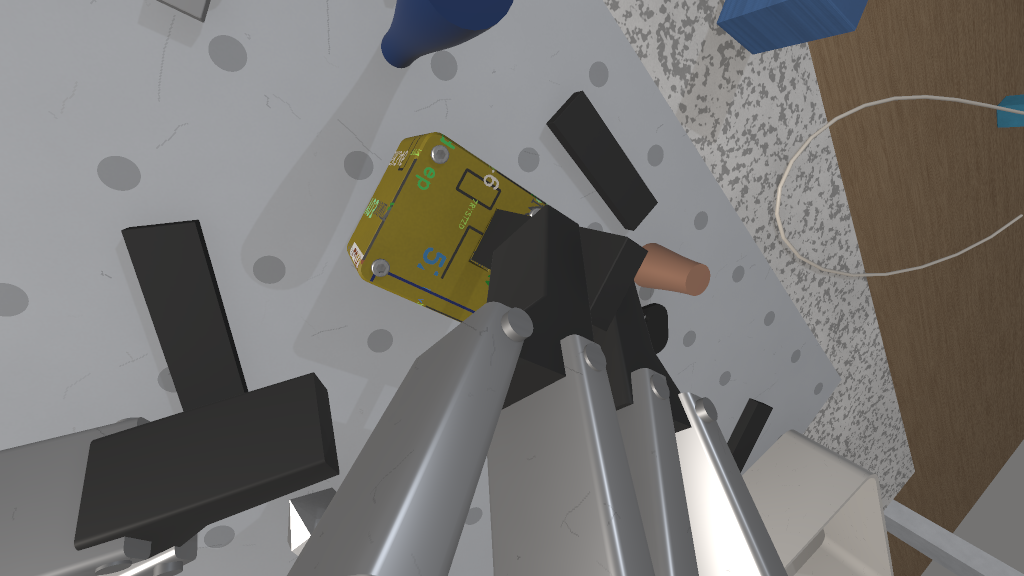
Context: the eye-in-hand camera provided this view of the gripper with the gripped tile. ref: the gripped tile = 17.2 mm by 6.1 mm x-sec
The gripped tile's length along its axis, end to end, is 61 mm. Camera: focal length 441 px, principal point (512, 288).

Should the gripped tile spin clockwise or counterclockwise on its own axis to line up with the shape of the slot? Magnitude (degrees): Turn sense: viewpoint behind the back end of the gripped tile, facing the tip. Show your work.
Across its tip, its midline runs from (479, 263) to (504, 213)
Matched to the slot, that would run from (478, 263) to (504, 213)
So it's rolled about 1° counterclockwise
Final answer: 1° clockwise
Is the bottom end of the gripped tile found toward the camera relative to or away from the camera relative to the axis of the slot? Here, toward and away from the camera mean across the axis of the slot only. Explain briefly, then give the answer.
Tip at (491, 238), slot at (492, 240)
Gap along the axis ≈ 1.6 mm
Pushed straight in, it lands at (489, 237)
Its miss has a component of 3.3 px toward the camera
Scale that way ≈ 2.94 px/mm
Offset = 3.3 / 2.94 = 1.1 mm
Final answer: toward
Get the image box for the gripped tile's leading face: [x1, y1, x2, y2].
[470, 208, 512, 267]
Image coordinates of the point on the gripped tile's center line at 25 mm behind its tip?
(528, 252)
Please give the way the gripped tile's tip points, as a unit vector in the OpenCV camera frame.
[-0.42, -0.24, 0.87]
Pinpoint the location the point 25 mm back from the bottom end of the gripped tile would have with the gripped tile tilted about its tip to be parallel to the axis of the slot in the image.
(528, 253)
